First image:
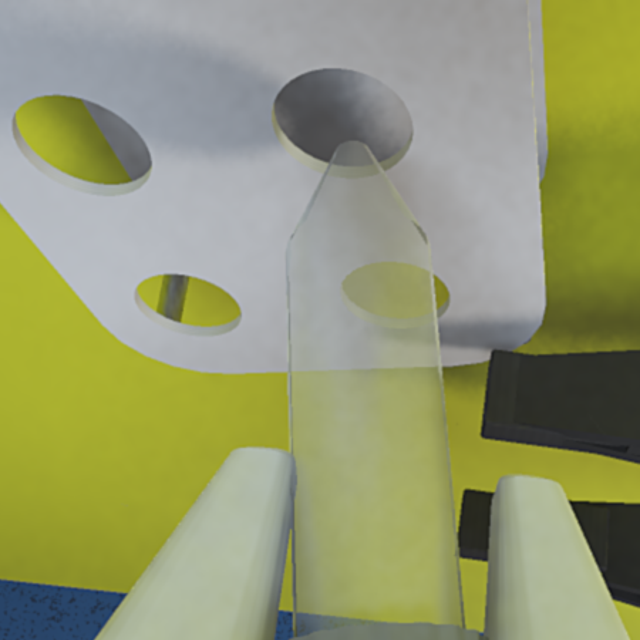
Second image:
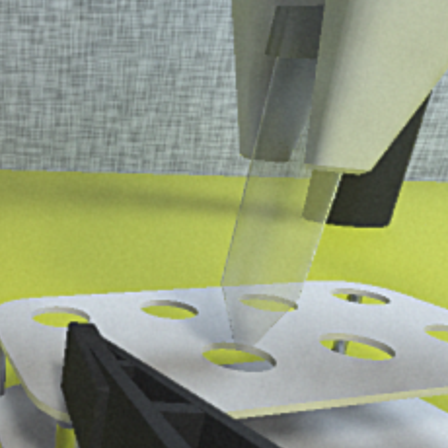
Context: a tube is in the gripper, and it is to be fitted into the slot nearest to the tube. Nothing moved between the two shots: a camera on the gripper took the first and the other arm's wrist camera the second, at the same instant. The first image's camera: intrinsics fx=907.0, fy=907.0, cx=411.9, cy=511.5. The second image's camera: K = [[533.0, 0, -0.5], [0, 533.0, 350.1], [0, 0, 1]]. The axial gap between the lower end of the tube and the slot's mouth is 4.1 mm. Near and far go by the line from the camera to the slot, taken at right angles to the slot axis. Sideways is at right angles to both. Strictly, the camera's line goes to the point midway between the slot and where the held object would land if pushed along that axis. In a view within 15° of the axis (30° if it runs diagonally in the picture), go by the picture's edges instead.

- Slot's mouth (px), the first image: [342, 127]
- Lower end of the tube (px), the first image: [352, 153]
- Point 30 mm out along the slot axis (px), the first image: [318, 321]
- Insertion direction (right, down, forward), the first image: [0.07, -0.92, 0.38]
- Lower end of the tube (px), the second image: [243, 344]
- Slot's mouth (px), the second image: [237, 356]
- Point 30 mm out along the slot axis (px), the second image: [262, 242]
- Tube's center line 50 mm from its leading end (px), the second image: [303, 138]
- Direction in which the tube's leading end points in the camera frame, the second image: [-0.01, 0.85, 0.53]
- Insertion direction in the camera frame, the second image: [-0.01, 0.91, 0.41]
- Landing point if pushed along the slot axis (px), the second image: [240, 359]
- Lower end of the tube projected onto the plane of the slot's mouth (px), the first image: [355, 129]
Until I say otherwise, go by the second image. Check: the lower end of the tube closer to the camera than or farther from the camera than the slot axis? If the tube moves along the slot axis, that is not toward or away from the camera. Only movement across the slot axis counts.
Closer
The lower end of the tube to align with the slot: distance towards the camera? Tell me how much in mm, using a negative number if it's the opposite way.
-1.6
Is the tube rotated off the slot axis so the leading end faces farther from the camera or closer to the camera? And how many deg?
Farther, 7°
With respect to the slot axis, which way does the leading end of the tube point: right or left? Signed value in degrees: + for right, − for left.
-3
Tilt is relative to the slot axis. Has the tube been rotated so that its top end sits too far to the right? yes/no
yes
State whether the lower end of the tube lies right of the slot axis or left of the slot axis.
Right
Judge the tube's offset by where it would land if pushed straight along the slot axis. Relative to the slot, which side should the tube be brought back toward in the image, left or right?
Left
